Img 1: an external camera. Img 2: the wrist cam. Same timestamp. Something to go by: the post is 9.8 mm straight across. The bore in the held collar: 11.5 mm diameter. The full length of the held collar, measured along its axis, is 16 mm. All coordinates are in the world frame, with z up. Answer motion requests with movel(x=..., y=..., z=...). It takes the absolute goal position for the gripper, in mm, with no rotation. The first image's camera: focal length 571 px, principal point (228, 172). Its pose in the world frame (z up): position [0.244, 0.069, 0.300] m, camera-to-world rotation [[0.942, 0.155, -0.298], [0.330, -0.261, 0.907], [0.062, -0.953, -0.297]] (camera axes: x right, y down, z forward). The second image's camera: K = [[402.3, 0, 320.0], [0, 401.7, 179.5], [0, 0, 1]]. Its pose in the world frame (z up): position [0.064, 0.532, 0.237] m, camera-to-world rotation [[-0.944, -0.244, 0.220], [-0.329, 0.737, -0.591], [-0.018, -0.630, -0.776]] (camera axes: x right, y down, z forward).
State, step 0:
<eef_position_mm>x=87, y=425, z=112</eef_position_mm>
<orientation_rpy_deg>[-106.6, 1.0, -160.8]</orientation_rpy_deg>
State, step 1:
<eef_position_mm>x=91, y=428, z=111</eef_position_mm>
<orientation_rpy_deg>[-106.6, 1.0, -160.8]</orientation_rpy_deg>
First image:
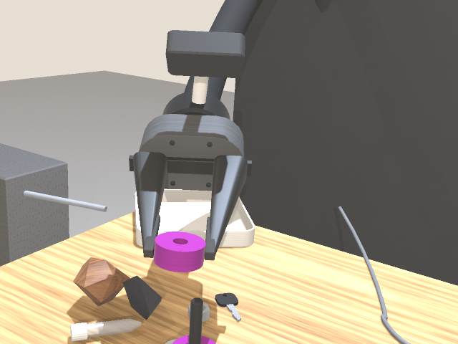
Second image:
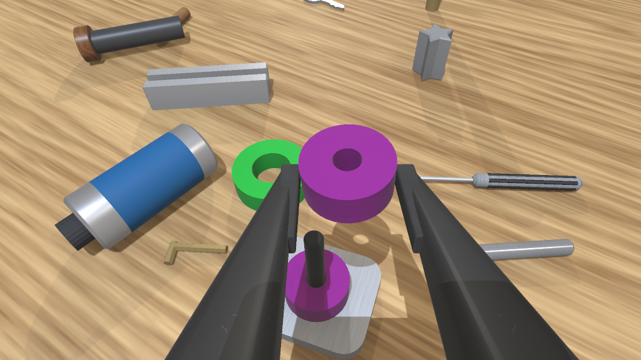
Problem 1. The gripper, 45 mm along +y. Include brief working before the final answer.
Now at x=91, y=428, z=111
Move by x=0, y=45, z=0
x: 91 + 0 = 91
y: 428 + 45 = 473
z: 111 + 0 = 111
=> movel(x=91, y=473, z=111)

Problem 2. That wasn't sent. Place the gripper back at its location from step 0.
movel(x=87, y=425, z=112)

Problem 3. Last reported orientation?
[-106.6, 1.0, -160.8]
